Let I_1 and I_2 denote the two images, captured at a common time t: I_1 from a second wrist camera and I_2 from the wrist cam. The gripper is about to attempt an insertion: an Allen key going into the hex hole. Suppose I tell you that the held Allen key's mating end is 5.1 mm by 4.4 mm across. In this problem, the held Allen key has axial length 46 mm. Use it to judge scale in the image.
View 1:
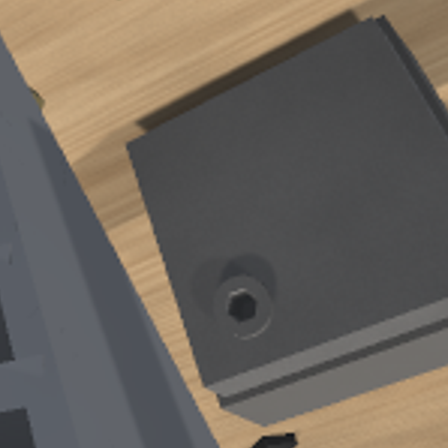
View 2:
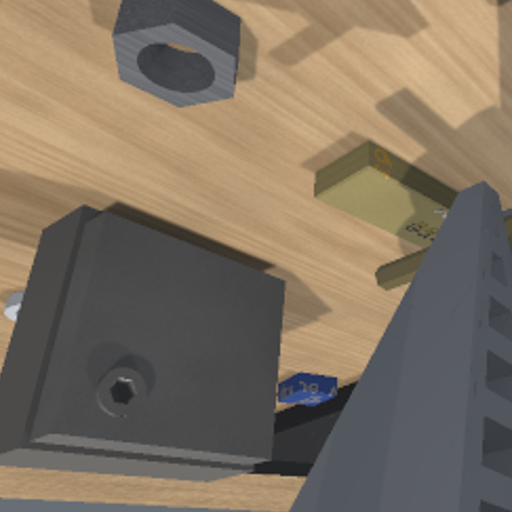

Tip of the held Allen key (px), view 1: (31, 108)
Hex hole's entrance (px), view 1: (241, 305)
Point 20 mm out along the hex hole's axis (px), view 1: (192, 276)
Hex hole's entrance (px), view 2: (123, 391)
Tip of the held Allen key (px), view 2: (382, 278)
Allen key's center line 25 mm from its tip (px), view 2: (489, 237)
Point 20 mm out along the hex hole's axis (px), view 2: (176, 371)
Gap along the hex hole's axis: 75 mm
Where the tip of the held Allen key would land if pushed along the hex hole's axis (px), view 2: (150, 367)
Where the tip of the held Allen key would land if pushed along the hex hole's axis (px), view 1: (255, 261)

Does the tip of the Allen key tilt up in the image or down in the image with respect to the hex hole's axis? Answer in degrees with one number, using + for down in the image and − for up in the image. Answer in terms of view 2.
0

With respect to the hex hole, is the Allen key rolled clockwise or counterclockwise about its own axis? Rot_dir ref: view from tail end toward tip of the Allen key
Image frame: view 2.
Clockwise

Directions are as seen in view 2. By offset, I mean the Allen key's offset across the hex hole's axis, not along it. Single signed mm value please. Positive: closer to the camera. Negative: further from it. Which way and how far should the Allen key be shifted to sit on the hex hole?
8

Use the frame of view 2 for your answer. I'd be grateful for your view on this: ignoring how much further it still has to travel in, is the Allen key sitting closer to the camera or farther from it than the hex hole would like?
farther
